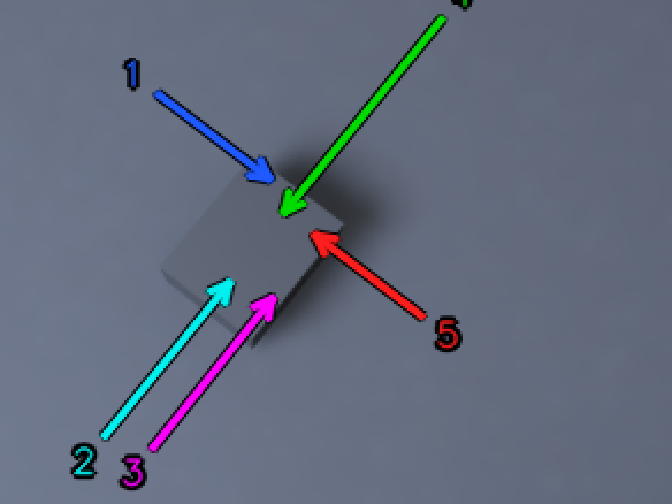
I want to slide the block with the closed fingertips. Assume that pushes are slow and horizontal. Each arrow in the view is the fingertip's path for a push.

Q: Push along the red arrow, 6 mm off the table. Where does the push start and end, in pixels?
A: From [421, 316] to [315, 235]

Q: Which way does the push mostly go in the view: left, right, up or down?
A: left

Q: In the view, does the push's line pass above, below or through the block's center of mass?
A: Above it

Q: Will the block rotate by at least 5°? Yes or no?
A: Yes
